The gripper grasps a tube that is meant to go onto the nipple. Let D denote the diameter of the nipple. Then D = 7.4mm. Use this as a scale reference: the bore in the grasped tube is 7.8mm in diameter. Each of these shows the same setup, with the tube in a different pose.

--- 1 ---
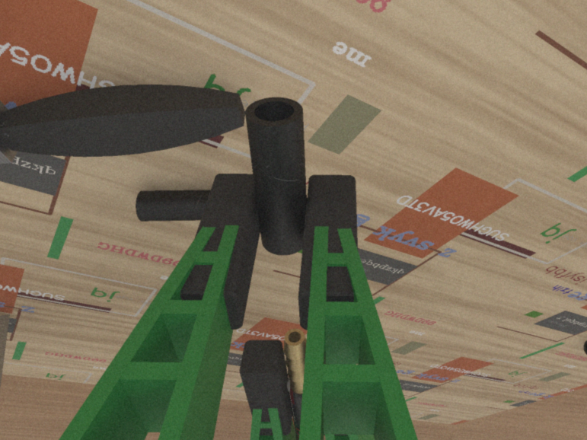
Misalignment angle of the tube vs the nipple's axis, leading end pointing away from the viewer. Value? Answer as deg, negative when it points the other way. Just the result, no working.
2
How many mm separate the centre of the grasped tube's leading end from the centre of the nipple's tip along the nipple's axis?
35.1 mm

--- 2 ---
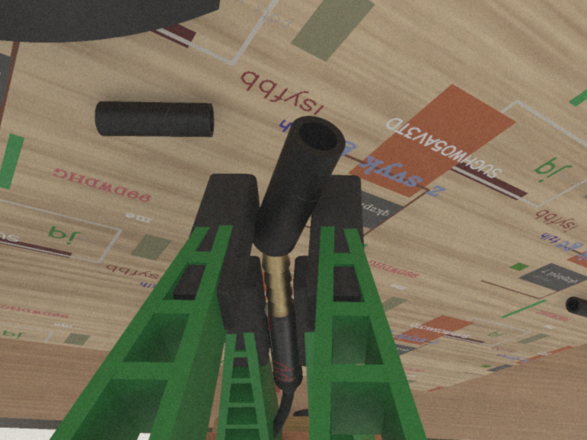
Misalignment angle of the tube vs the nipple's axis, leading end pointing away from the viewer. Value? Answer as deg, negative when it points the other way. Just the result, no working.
12
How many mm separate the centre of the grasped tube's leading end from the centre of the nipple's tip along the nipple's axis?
3.7 mm

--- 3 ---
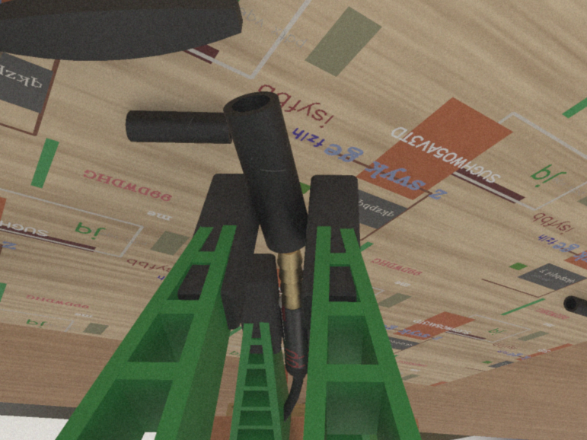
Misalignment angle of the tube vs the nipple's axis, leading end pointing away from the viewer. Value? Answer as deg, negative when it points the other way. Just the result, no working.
-8
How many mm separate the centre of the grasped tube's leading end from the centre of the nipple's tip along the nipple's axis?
15.9 mm

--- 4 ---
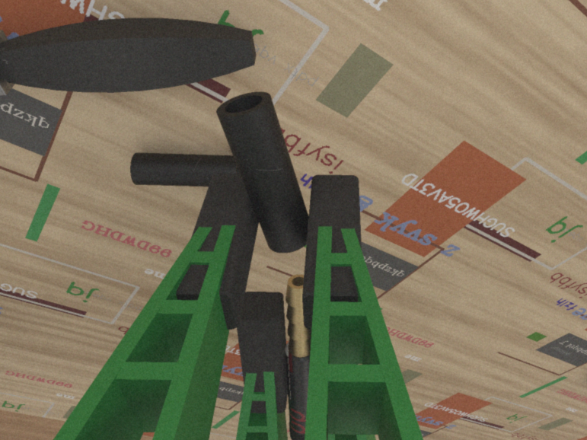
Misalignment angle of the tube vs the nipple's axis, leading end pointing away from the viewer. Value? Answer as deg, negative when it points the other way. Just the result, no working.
3
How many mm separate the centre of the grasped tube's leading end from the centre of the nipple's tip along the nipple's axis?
14.6 mm

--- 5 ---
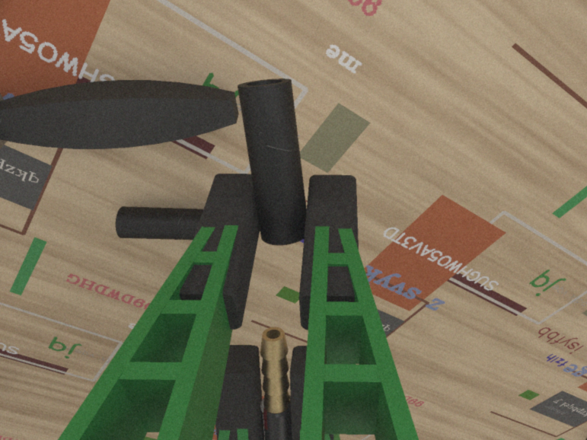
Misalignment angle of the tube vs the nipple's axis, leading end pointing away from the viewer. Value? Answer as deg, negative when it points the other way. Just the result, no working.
-4
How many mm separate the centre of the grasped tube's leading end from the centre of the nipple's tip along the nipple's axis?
29.0 mm

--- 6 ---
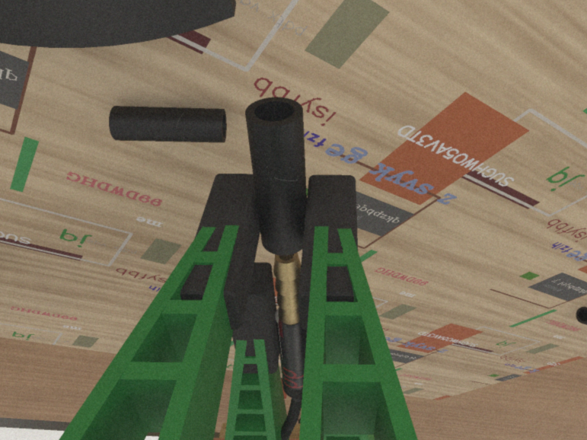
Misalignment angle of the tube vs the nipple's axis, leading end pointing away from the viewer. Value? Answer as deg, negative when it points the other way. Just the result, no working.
0
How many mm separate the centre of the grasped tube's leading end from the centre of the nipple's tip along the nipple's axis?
5.6 mm

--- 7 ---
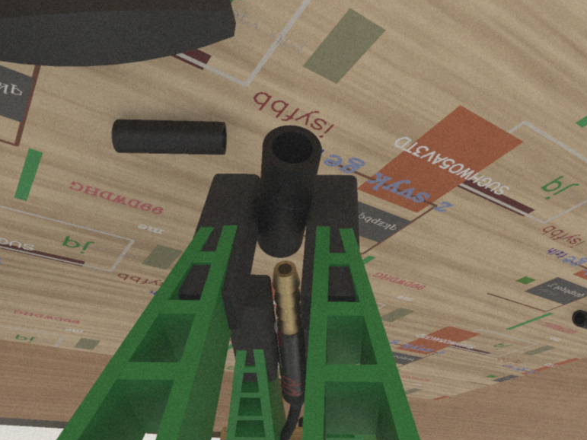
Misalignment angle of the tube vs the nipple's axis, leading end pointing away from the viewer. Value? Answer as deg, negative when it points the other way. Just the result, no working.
17
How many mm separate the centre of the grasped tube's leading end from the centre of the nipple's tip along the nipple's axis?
9.0 mm

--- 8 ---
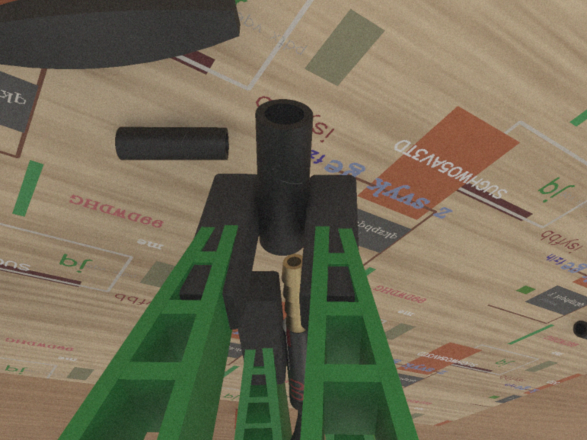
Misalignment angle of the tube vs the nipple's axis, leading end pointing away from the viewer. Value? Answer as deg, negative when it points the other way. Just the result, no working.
5
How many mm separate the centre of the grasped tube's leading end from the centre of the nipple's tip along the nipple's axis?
9.1 mm
